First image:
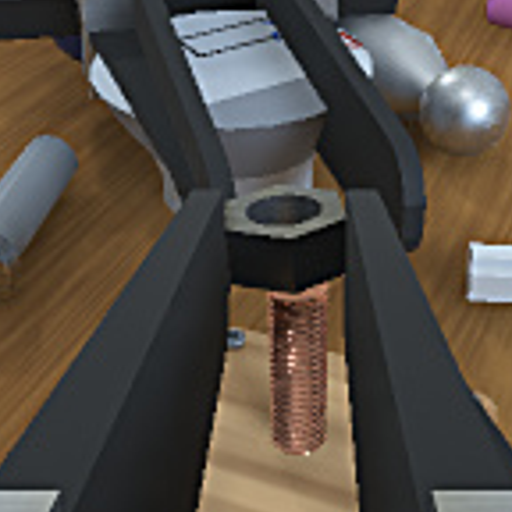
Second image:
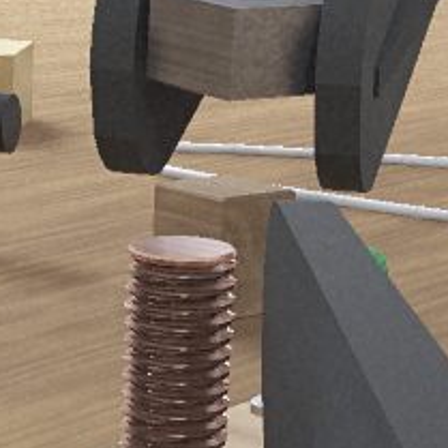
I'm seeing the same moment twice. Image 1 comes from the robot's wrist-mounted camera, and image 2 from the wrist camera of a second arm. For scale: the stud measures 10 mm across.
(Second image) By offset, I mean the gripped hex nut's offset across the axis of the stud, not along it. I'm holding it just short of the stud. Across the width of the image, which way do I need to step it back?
To the left.
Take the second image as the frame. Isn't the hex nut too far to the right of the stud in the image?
Yes
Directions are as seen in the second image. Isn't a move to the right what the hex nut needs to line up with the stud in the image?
No
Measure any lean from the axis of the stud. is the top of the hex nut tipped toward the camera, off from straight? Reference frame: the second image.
yes
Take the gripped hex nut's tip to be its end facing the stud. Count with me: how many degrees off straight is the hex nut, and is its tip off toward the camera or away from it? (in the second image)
9 degrees, away from the camera.
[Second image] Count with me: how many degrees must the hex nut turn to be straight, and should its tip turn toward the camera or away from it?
9 degrees, toward the camera.
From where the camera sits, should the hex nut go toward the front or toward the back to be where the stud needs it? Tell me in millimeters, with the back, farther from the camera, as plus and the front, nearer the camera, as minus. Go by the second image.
-14 mm
